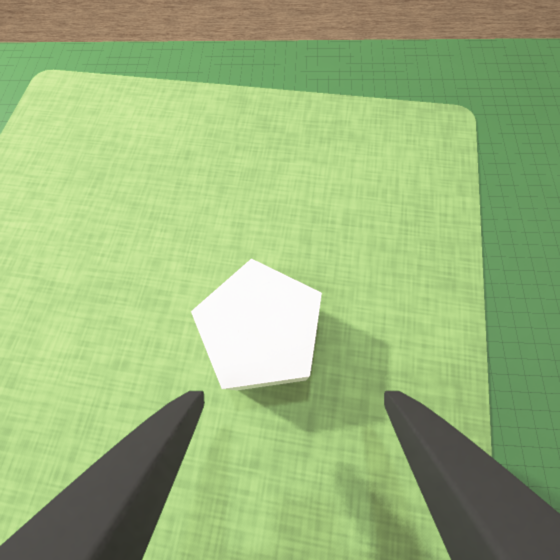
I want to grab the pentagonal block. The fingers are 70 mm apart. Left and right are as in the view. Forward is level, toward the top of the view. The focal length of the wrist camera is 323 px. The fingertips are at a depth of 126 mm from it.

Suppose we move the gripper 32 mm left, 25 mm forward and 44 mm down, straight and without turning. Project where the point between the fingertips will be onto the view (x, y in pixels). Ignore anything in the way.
[234, 349]

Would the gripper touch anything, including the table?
Yes
